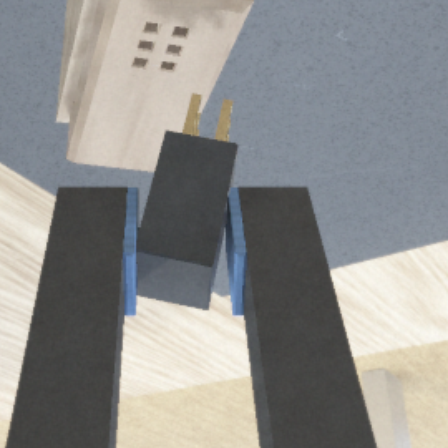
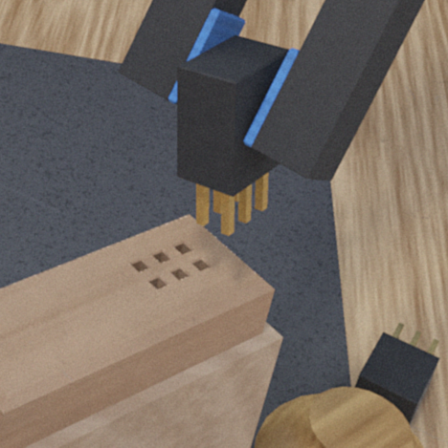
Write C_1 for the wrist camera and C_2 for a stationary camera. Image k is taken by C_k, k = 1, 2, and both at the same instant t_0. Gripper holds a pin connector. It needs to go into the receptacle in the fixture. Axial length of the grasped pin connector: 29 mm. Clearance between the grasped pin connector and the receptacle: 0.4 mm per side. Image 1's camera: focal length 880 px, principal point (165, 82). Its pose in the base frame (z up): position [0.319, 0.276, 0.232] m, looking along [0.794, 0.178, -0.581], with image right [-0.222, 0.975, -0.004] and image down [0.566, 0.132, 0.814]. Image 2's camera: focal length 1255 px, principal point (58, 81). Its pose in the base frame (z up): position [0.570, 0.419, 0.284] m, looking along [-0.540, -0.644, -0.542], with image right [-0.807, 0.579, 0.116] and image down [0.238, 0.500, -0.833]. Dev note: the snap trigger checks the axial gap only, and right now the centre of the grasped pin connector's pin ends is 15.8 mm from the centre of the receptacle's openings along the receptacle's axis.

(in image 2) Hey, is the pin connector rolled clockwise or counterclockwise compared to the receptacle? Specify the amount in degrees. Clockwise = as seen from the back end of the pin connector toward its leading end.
Counterclockwise, 13°

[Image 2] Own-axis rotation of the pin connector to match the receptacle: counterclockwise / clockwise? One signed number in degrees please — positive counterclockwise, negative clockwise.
-13

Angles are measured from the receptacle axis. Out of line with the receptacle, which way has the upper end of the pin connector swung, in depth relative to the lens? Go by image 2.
Away from the lens

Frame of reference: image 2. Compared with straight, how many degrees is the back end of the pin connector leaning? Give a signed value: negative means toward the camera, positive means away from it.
+6°

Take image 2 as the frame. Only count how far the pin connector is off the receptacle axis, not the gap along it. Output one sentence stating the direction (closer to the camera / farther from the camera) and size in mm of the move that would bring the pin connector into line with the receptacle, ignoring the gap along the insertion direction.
Move it 2.3 mm farther from the camera.

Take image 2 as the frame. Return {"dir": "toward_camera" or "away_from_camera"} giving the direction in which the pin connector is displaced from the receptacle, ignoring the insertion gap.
{"dir": "toward_camera"}

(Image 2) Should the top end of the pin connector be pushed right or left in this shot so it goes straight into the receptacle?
Right.

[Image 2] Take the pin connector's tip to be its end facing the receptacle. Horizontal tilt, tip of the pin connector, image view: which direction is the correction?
Left

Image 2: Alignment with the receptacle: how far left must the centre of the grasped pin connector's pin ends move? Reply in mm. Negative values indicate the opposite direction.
8.4

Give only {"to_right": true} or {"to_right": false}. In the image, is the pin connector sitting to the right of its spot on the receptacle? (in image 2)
{"to_right": true}

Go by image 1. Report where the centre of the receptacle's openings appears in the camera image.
(159, 48)

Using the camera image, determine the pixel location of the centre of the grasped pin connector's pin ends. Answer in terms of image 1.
(210, 117)

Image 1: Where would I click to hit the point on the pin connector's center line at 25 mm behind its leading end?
(179, 254)

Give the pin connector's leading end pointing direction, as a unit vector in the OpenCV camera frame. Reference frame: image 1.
[0.22, -0.79, 0.58]

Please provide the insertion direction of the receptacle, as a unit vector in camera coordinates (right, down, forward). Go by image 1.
[0.00, -0.81, 0.58]

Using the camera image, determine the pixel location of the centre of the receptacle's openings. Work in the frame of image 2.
(170, 264)

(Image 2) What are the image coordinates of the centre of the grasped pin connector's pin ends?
(231, 215)

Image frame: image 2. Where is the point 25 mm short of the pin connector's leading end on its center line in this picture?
(234, 82)

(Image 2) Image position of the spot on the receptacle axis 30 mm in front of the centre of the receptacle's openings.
(200, 129)

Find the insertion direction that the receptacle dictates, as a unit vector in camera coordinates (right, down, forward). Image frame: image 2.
[-0.12, 0.83, 0.54]

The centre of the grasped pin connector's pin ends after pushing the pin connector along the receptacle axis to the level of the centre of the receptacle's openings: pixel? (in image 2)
(214, 284)

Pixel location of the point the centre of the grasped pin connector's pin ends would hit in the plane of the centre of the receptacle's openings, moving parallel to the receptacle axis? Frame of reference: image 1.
(208, 41)
